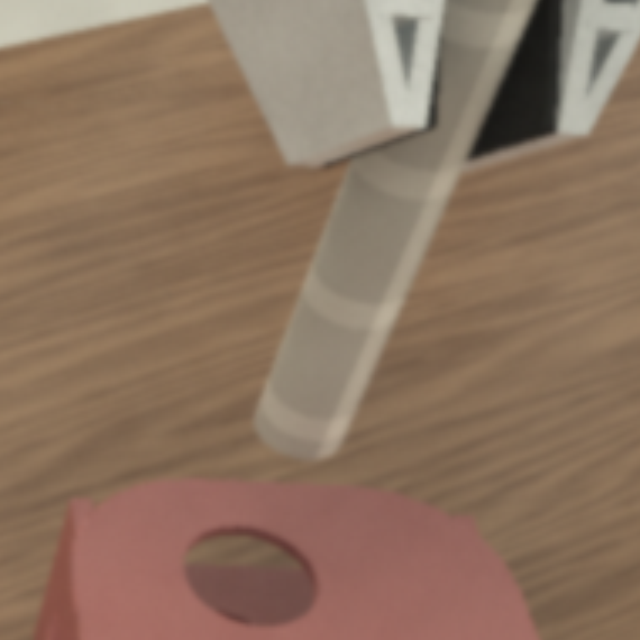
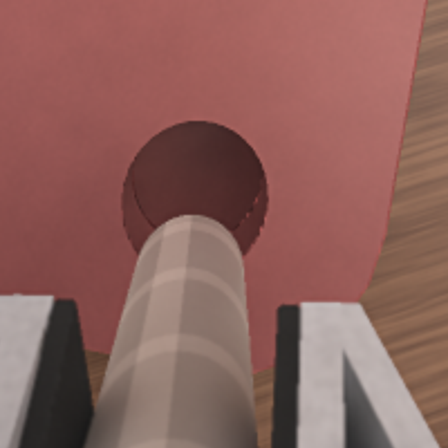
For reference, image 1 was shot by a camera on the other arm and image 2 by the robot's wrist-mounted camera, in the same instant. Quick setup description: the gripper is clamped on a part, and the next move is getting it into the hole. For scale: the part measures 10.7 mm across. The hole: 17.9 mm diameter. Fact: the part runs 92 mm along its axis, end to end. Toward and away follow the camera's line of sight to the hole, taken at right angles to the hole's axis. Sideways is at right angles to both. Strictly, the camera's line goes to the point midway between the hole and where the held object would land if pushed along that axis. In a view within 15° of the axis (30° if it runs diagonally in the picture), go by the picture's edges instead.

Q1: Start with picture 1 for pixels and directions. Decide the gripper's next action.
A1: It's lined up and straight, so push it straight in.
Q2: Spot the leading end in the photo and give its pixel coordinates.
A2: [298, 428]
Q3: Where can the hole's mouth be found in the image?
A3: [250, 575]
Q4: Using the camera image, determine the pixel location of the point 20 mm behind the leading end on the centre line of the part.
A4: [355, 289]
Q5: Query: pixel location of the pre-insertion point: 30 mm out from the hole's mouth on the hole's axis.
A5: [325, 394]
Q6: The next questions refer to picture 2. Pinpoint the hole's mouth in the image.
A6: [195, 199]
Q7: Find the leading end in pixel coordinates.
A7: [189, 273]
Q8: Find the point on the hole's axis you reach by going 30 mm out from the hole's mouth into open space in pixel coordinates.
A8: [187, 270]
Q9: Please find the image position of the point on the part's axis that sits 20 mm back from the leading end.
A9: [182, 345]
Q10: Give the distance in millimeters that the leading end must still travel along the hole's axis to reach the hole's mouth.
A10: 23 mm
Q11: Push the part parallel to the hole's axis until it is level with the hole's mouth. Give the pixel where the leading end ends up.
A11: [195, 218]
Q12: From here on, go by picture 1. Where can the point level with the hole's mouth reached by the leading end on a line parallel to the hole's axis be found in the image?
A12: [243, 563]
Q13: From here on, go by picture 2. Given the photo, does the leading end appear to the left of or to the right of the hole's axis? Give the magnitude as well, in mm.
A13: 0 mm
